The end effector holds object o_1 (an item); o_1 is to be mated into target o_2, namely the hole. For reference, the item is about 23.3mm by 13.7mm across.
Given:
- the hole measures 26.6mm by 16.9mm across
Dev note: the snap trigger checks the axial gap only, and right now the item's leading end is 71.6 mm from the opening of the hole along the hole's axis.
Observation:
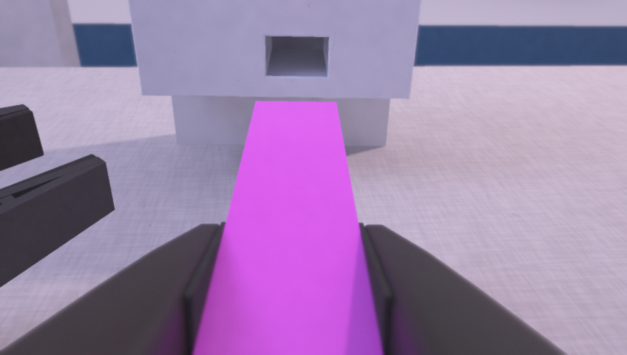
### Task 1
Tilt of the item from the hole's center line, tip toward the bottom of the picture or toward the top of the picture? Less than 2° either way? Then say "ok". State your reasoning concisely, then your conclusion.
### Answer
Tip at (295, 123)
50 mm back along its center line: (293, 214)
If it were straight, that would be at (293, 214)
The difference has a component of 0.0 px toward the top of the picture
At about 4.11 px/mm, that's 0.0 / 4.11 = 0.0 mm
Its tail end leans asin(0.0 / 50) = 0° that way
=> ok
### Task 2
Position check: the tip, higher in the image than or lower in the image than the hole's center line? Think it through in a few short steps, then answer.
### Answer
Tip at (295, 123), hole at (296, 57)
Gap along the axis ≈ 71.6 mm
Pushed straight in, it lands at (297, 60)
Its miss has a component of 3.3 px toward the bottom of the picture
Scale that way ≈ 2.35 px/mm
Offset = 3.3 / 2.35 = 1.4 mm
=> Lower
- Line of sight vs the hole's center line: 14°
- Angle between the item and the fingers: 15°
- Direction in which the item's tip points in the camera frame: [-0.02, -0.47, 0.88]
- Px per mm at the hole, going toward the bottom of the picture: 2.4
